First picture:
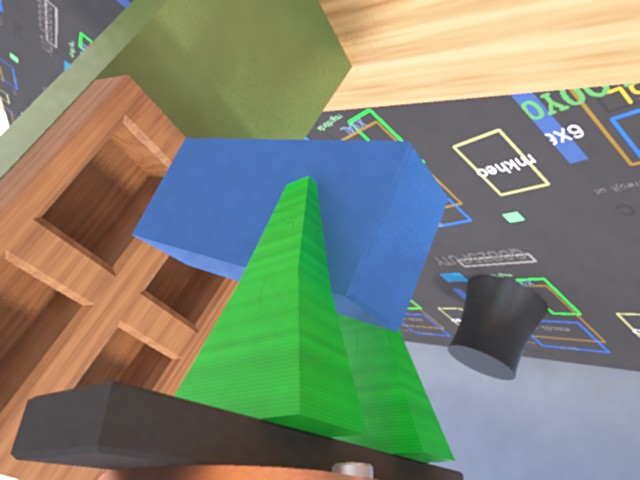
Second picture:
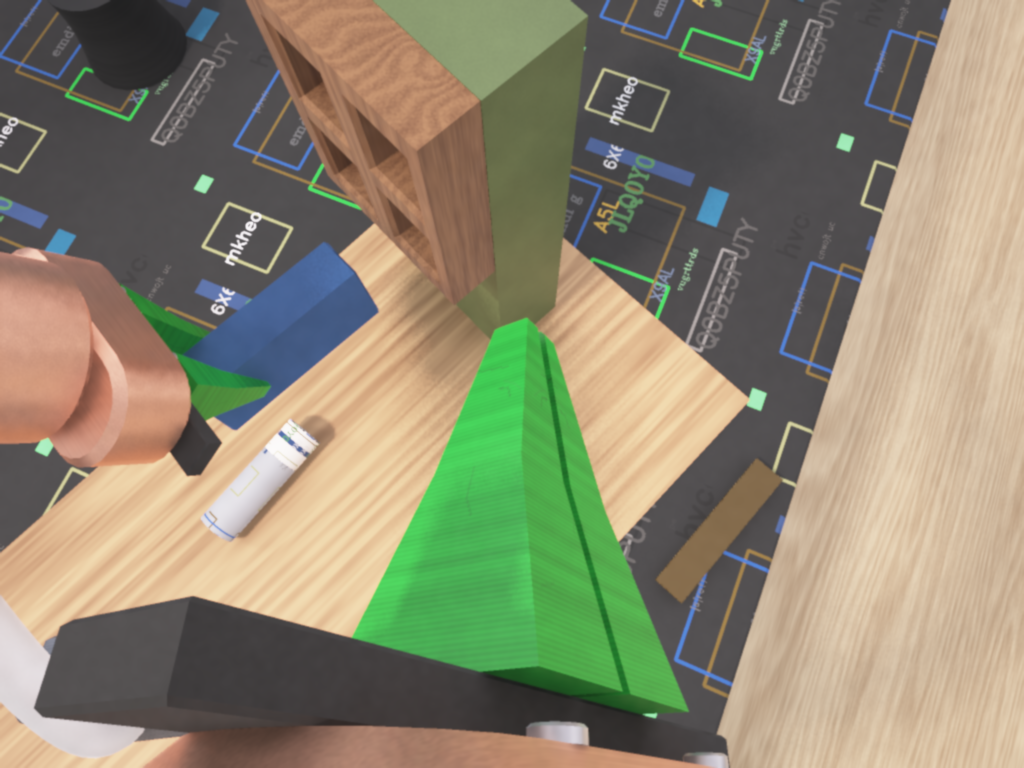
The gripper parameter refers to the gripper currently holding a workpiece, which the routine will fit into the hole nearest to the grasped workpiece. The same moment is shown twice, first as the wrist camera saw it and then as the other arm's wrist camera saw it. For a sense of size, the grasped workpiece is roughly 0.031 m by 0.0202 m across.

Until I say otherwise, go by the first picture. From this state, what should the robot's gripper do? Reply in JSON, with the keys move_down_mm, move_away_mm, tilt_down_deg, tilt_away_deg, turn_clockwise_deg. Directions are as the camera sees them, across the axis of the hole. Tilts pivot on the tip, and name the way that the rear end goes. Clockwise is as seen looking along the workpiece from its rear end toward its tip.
{"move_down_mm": 1.7, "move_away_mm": -6.4, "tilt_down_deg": 0, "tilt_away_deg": 0, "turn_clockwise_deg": 9}
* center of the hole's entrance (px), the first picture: (120, 196)
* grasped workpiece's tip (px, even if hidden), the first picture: (184, 202)
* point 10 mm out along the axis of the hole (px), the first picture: (135, 199)
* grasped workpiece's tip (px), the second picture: (354, 277)
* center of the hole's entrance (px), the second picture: (410, 238)
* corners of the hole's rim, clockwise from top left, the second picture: (379, 191), (426, 238), (437, 280), (396, 238)
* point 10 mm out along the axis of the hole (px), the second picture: (390, 254)
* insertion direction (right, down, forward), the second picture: [0.74, -0.65, 0.17]
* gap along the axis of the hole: 26.4 mm
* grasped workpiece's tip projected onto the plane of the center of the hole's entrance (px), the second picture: (404, 236)
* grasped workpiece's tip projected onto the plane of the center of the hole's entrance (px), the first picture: (140, 195)
